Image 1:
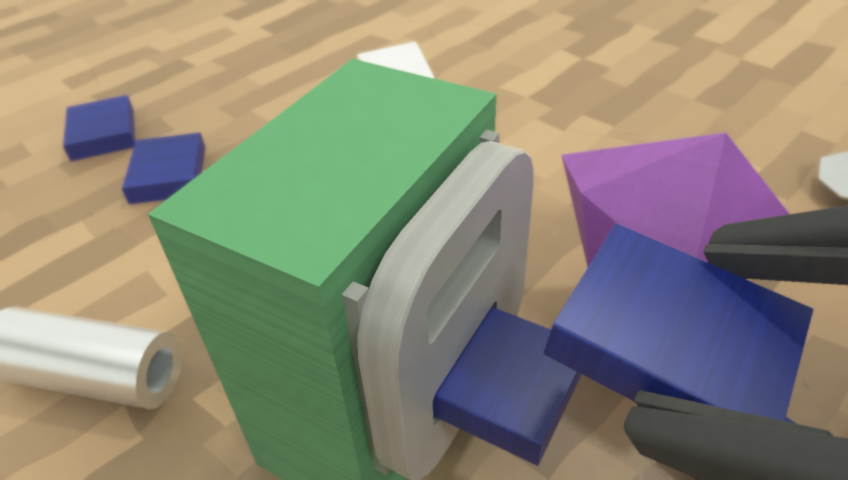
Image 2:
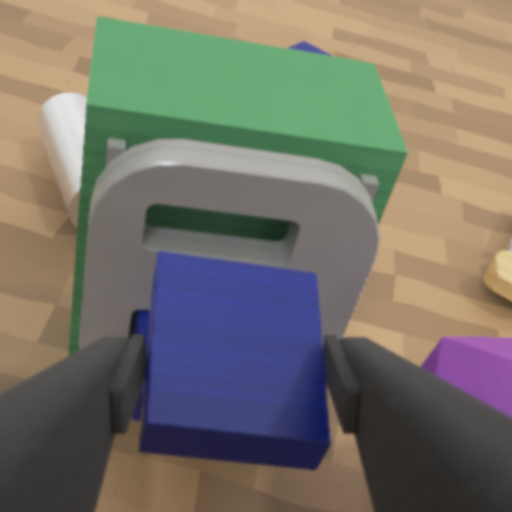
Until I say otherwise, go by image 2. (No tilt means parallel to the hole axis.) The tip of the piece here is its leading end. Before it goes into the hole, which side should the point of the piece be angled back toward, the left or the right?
It should be angled back toward the left.
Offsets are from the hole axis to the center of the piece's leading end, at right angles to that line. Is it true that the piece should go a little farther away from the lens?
Yes
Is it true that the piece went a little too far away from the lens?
No
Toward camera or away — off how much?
6.8 mm toward the camera.
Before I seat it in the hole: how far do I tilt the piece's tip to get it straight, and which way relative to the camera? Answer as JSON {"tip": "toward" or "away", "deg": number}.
{"tip": "away", "deg": 6}
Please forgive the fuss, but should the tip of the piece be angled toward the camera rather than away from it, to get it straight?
No
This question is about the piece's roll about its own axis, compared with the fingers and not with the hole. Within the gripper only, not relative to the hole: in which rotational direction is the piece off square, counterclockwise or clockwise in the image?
Clockwise
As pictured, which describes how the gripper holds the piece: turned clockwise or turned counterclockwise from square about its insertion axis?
It's held turned clockwise from square.
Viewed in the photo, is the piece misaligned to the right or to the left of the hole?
Right
